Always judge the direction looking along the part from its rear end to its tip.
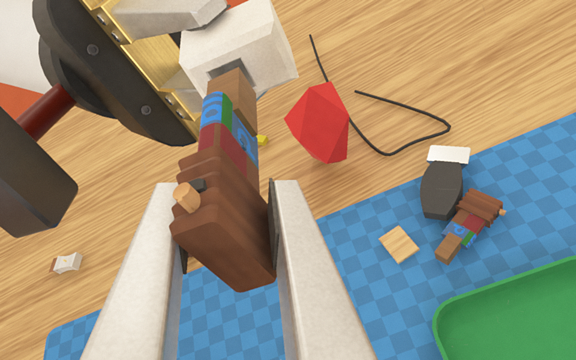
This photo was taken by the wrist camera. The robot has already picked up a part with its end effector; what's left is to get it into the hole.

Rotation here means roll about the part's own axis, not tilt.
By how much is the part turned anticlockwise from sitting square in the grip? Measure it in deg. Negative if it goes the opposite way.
+30

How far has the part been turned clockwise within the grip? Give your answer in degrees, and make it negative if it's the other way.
-30
